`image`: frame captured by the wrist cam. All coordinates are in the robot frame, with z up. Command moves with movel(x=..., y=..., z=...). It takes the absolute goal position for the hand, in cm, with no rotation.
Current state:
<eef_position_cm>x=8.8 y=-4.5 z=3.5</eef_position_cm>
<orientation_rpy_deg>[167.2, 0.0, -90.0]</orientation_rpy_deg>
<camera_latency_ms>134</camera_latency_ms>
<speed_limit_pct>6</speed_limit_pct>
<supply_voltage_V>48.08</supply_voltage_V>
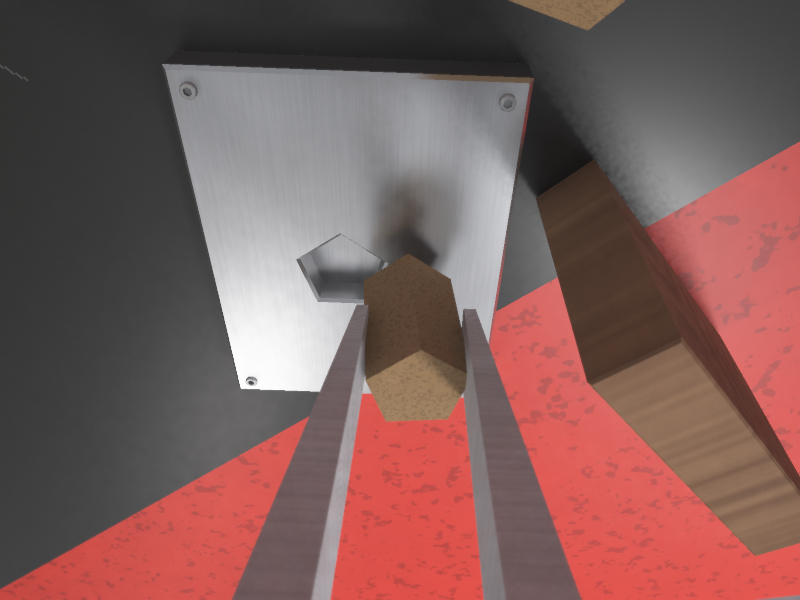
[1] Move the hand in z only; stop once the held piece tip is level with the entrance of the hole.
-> movel(x=8.8, y=-4.5, z=2.8)

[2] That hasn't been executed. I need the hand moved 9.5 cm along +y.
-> movel(x=8.8, y=5.0, z=3.5)
